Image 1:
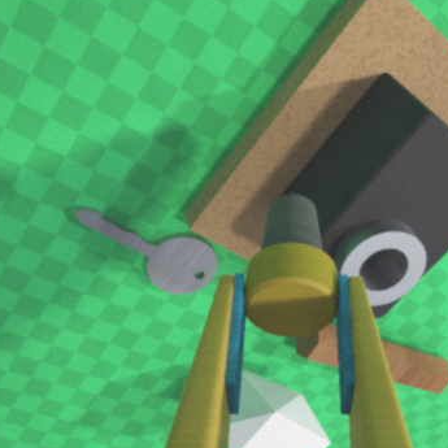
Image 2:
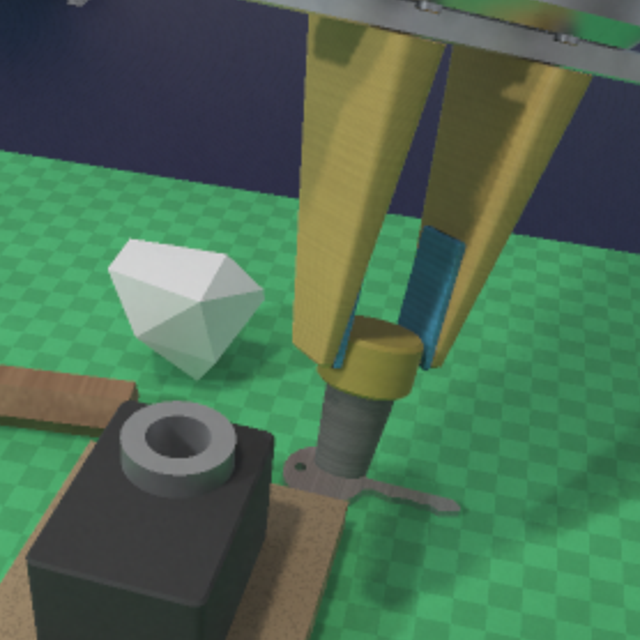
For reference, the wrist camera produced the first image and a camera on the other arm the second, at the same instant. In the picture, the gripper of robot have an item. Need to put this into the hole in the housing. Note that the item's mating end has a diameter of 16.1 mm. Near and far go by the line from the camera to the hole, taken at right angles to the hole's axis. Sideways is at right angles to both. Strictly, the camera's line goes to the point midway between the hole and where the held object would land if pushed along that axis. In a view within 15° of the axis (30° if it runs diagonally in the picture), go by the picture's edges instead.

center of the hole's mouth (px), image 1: (383, 270)
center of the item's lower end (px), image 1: (292, 212)
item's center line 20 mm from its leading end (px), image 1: (291, 266)
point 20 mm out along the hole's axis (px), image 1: (407, 310)
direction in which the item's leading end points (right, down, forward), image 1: [-0.01, -0.75, 0.67]
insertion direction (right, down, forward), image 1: [-0.25, -0.59, 0.77]
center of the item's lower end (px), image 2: (340, 466)
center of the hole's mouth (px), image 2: (178, 436)
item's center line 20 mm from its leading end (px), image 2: (361, 389)
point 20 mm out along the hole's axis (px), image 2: (179, 372)
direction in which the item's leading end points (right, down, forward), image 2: [-0.20, 0.87, 0.46]
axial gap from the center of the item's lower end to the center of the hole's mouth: 4.2 mm
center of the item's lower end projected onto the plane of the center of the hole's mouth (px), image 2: (338, 478)
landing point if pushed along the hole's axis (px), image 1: (288, 204)
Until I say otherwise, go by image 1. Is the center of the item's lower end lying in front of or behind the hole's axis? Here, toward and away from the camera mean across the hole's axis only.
in front
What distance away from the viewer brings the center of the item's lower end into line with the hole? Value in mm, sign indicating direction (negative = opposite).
39.1
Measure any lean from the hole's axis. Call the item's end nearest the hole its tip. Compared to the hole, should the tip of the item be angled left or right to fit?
Left.
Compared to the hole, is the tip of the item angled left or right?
Right.
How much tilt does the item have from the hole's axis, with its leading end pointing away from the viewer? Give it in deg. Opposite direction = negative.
-4
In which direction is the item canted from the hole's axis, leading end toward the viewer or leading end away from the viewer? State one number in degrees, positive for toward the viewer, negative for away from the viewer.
4
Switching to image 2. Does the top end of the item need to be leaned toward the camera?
Yes
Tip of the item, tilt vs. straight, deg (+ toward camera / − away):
16°
